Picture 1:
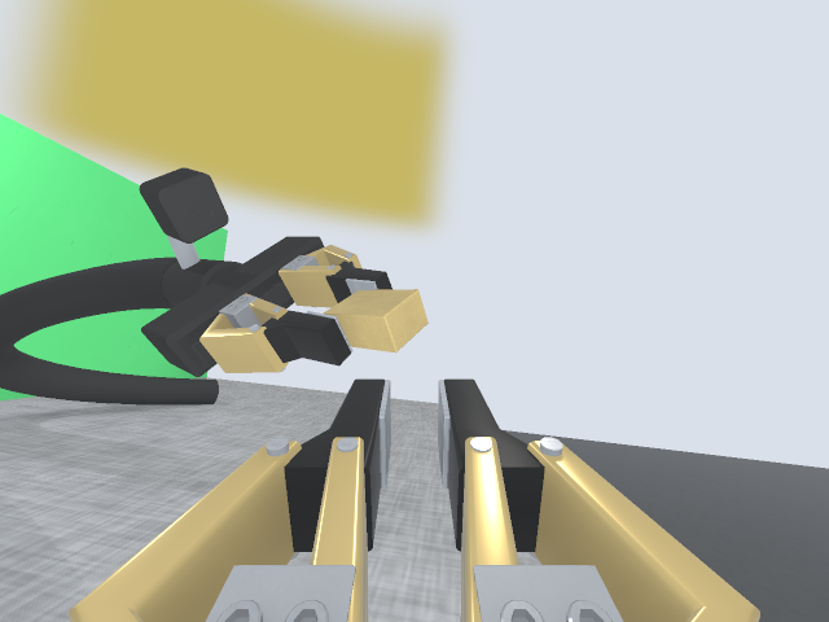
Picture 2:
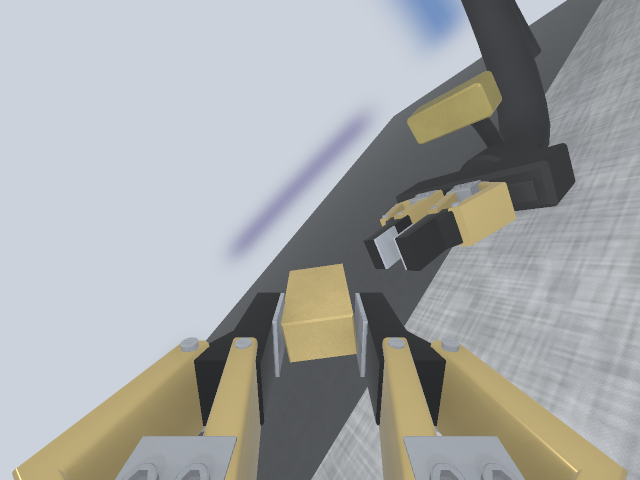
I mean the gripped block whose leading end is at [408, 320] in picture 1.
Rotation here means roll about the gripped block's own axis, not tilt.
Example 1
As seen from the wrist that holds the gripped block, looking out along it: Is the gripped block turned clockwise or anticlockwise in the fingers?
anticlockwise
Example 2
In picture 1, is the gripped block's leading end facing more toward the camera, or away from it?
toward
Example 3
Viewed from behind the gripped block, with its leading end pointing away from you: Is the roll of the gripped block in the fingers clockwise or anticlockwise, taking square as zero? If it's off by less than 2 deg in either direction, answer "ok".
anticlockwise
